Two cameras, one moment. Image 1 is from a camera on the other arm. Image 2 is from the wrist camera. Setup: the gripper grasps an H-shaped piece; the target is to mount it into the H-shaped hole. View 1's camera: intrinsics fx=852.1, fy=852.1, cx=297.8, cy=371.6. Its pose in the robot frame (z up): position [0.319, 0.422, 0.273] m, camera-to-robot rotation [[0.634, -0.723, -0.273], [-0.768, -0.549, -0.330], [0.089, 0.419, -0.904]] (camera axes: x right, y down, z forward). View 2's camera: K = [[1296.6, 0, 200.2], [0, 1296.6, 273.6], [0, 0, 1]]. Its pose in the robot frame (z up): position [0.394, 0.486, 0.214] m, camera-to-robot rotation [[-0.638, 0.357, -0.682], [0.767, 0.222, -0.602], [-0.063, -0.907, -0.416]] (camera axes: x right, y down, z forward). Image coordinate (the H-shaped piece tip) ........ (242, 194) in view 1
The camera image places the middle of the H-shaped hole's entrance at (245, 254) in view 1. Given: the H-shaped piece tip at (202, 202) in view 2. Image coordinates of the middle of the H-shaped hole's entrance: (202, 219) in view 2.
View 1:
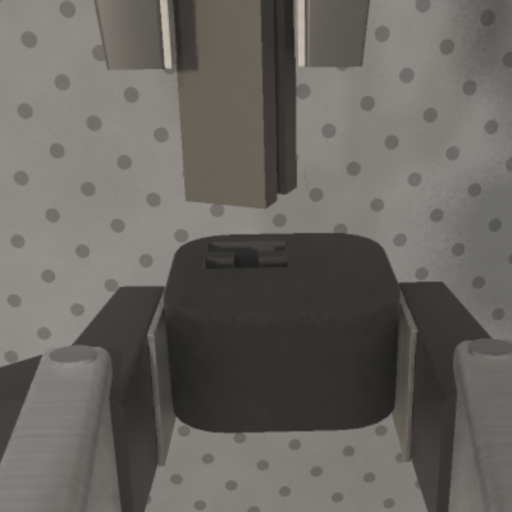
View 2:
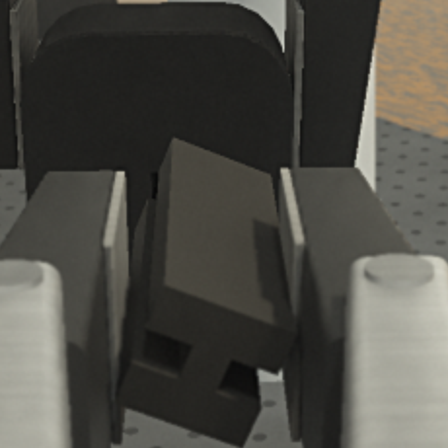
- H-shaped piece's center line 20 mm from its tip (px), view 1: (236, 24)
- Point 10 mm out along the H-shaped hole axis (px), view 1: (243, 182)
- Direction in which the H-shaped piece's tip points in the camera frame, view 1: [0.01, 0.89, 0.45]
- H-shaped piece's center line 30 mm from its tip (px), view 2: (204, 326)
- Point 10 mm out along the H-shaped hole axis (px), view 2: (203, 253)
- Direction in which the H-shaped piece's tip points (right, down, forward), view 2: [0.00, -0.39, 0.92]
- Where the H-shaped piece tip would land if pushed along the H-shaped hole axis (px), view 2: (202, 172)
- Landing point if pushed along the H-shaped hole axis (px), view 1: (245, 268)
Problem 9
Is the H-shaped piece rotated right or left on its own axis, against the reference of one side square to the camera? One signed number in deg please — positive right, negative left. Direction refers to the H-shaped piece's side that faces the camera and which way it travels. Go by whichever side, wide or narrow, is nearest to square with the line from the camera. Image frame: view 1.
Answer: -24
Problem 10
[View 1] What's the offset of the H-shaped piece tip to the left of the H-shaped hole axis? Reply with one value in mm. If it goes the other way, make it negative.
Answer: 0.1
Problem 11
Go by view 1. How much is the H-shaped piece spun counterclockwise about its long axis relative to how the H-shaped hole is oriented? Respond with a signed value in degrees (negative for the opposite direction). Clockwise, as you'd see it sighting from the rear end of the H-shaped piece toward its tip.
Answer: -23
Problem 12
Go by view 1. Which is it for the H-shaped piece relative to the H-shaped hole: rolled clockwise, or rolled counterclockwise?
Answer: Clockwise
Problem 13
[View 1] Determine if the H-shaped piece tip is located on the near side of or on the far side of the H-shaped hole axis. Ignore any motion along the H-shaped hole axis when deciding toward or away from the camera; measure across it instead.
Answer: Near side
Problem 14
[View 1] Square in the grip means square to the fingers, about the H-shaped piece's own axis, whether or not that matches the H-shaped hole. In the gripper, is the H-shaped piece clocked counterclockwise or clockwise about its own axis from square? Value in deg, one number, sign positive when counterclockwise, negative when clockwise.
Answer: -23
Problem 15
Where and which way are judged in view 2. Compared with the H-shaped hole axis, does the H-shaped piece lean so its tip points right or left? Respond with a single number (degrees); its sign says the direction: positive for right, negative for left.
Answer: 0
